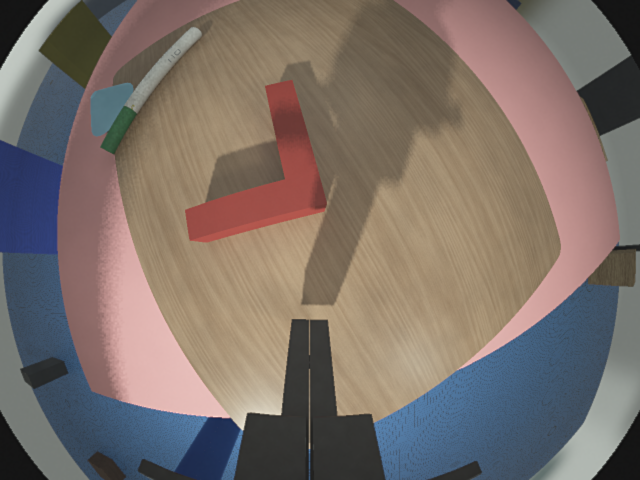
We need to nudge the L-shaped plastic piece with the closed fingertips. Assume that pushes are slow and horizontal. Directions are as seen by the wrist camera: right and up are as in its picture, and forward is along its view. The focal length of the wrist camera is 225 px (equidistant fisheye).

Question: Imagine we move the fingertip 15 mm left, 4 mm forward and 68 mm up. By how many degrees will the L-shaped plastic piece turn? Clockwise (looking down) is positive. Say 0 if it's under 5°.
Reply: 0
